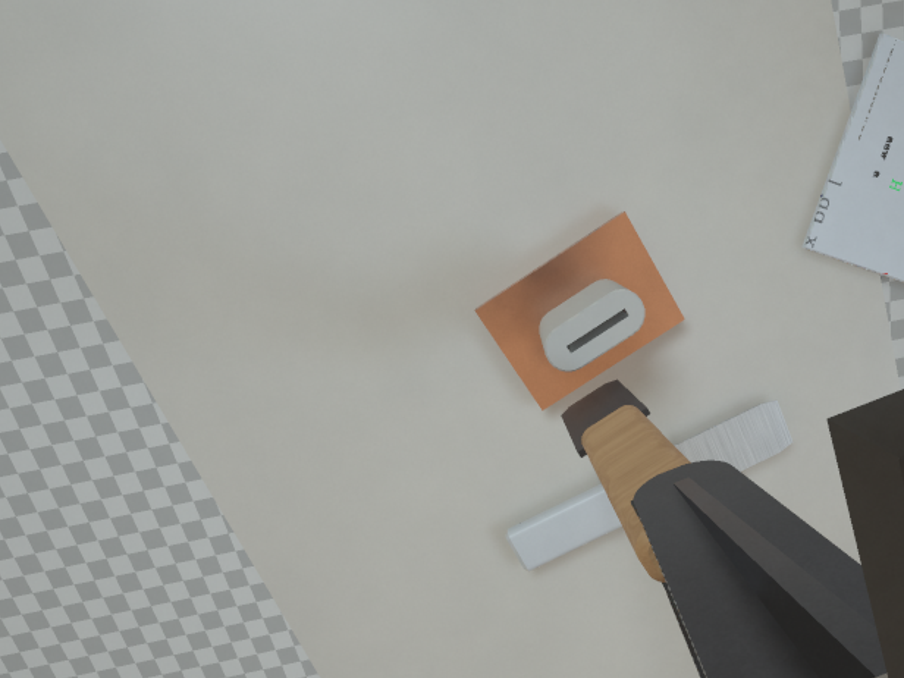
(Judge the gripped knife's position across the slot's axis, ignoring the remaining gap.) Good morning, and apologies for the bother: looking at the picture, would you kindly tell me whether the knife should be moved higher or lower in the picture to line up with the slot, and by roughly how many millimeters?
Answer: Higher, by 24 mm

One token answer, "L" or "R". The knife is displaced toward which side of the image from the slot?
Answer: L

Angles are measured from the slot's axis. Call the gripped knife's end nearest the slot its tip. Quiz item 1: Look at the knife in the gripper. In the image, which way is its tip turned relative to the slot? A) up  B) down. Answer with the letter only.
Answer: B

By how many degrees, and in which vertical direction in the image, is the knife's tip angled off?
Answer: 3° down

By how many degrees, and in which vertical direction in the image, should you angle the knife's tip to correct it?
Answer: 3° up

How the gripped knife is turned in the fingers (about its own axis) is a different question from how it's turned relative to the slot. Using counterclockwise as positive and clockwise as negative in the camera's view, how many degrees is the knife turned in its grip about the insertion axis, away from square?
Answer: +12°

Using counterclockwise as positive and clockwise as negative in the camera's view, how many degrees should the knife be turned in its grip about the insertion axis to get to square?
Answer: -12°

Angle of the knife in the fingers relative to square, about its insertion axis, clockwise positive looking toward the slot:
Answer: -12°
